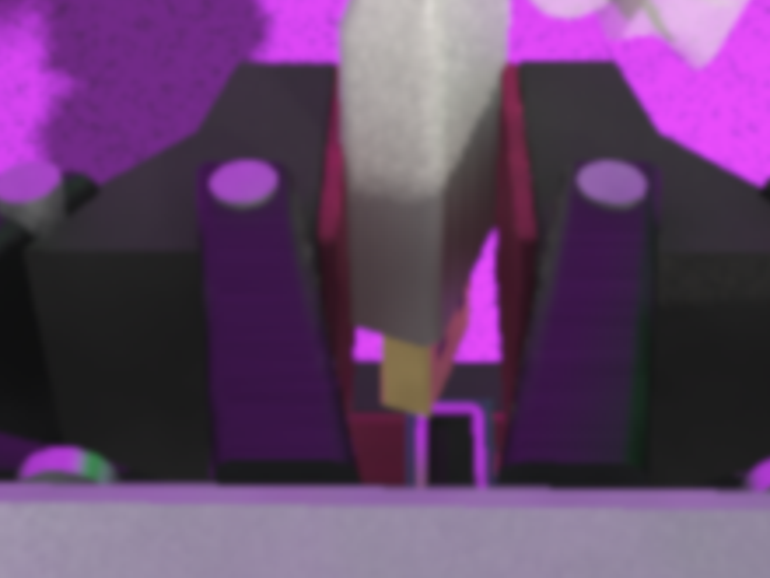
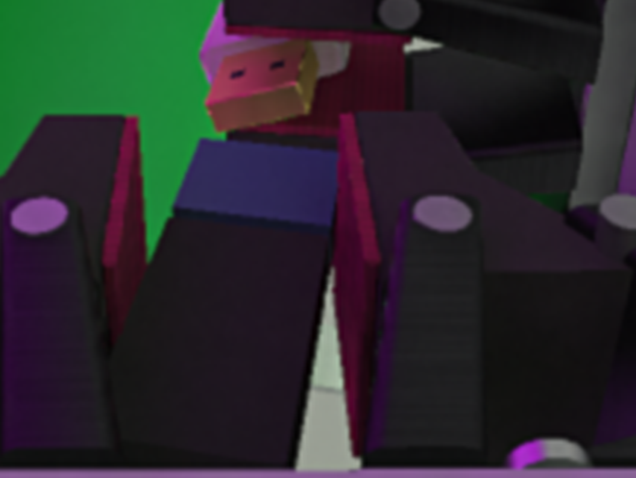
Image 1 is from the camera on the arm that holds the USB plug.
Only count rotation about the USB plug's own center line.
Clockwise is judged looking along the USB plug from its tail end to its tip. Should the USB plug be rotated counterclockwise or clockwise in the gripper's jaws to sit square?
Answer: counterclockwise
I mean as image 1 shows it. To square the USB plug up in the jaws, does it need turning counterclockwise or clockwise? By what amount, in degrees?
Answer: counterclockwise, 20 degrees
